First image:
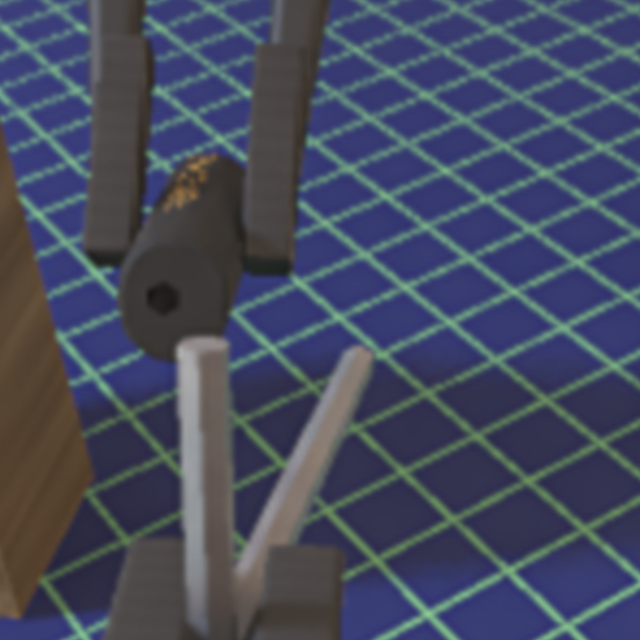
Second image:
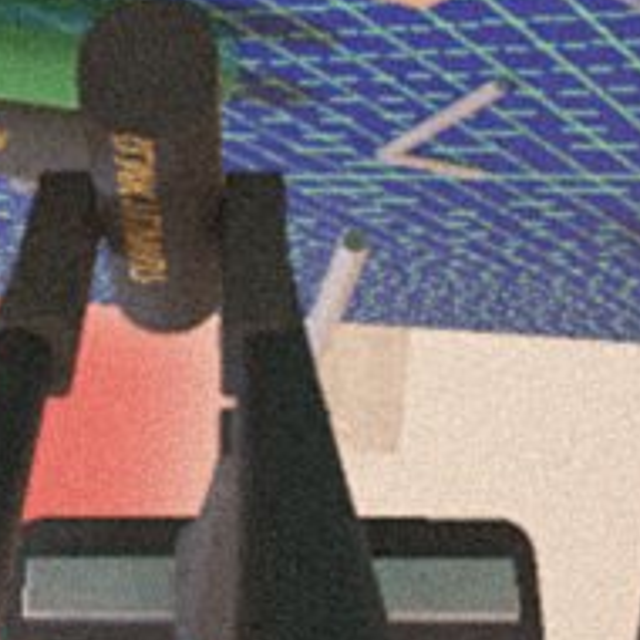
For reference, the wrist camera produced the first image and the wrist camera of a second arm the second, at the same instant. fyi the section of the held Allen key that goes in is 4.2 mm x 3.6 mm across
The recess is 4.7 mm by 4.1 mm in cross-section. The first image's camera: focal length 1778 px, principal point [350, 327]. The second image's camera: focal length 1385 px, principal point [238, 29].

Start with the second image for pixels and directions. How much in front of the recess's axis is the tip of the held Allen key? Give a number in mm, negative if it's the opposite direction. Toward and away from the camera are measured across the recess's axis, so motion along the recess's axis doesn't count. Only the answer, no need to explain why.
-6.6

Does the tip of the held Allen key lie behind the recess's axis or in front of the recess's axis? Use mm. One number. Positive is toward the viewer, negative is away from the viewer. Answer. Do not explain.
-6.6

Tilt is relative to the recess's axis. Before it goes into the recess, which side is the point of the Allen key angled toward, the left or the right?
It's angled toward the right.

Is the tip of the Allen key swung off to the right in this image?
Yes.

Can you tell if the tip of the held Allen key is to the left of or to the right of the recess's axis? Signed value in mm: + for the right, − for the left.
25.1

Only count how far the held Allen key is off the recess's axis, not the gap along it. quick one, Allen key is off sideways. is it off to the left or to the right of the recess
to the right
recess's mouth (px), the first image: [163, 298]
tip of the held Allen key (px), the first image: [359, 360]
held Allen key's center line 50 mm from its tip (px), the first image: [283, 518]
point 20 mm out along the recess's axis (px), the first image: [141, 350]
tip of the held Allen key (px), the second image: [355, 240]
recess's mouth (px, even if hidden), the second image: [160, 277]
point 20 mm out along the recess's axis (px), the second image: [168, 342]
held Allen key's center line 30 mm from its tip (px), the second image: [317, 336]
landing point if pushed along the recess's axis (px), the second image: [356, 234]
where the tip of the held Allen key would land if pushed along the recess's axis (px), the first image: [359, 355]
